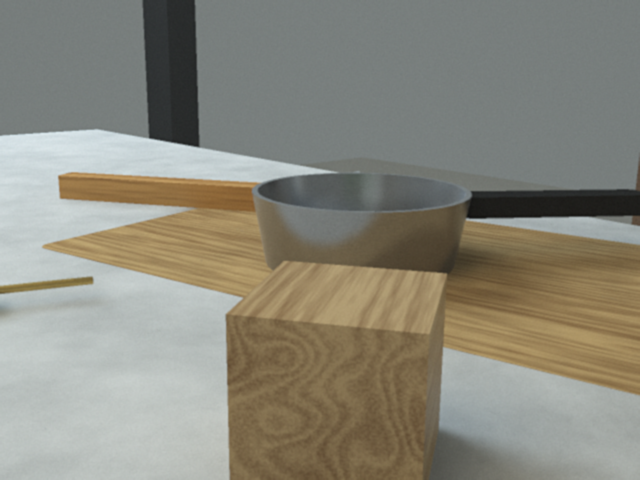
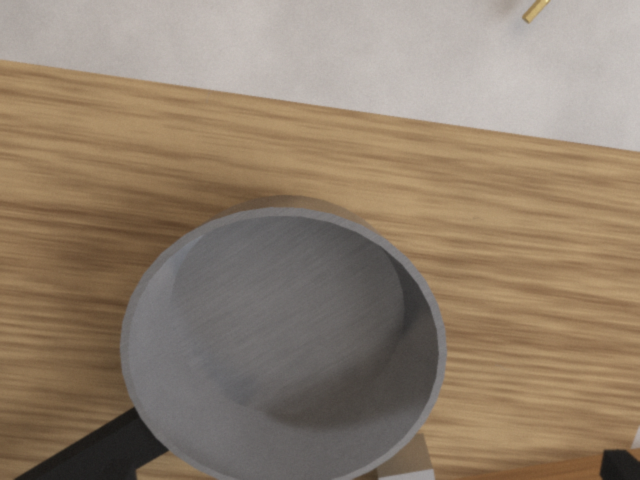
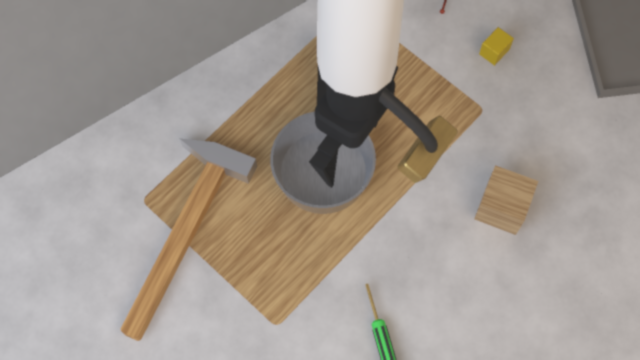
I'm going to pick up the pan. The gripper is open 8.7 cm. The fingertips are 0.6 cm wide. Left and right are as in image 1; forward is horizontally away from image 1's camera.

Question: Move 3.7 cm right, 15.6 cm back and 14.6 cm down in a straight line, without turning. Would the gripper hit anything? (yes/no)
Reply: no
